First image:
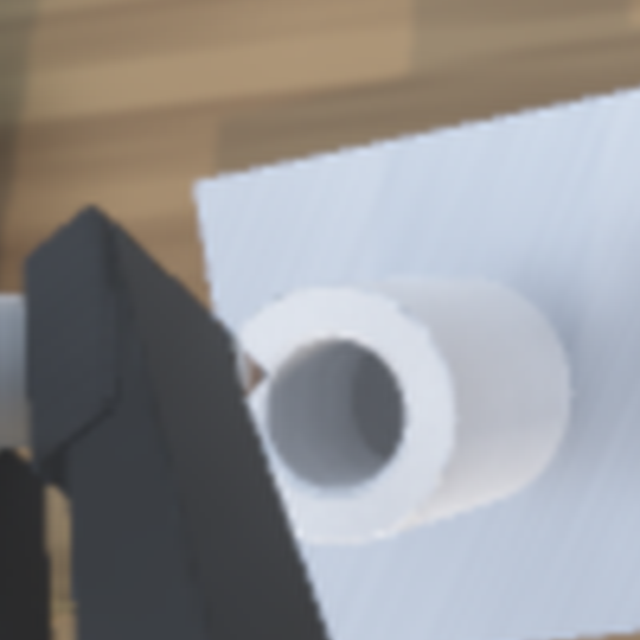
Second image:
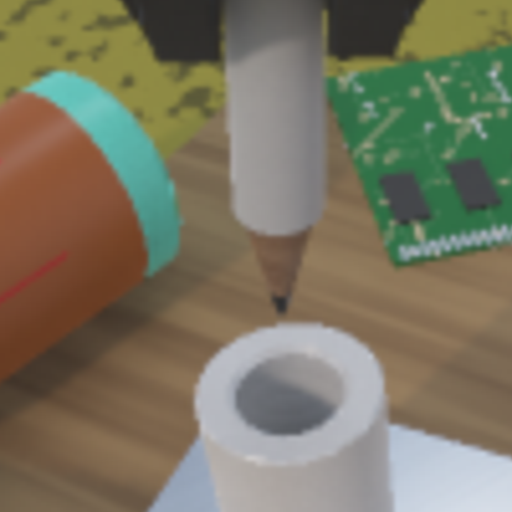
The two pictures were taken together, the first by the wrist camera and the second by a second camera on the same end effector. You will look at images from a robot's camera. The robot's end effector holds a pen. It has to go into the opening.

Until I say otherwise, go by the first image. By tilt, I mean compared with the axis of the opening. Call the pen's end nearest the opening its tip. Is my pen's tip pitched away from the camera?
Yes.

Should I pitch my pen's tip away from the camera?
No.

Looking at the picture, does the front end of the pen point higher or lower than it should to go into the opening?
lower

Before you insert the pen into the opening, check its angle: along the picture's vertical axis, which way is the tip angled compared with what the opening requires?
Down

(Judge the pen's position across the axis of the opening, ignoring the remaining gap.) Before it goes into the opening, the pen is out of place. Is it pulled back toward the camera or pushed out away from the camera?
Pushed out

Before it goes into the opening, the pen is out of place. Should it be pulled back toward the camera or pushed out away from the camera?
Pulled back

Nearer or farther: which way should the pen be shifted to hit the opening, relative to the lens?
Nearer

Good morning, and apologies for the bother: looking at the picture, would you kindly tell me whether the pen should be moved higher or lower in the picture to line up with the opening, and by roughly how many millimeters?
Lower, by 5 mm

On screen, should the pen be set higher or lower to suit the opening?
lower

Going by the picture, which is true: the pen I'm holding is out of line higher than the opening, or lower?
higher
